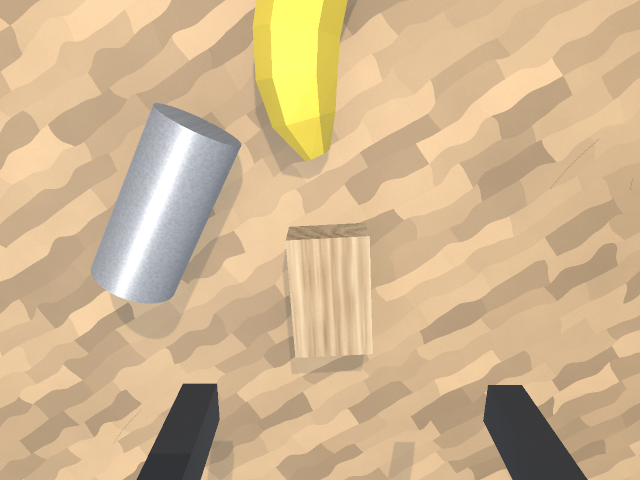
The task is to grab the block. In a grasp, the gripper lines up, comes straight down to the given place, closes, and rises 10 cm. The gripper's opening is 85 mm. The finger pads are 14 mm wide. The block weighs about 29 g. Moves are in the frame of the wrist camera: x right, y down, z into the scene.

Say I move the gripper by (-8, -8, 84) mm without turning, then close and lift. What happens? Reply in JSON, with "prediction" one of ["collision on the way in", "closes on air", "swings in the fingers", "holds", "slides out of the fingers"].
{"prediction": "holds"}

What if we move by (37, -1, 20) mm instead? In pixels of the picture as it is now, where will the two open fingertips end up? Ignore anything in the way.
(333, 379) and (567, 381)

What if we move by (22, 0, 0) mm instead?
(286, 401) and (553, 402)
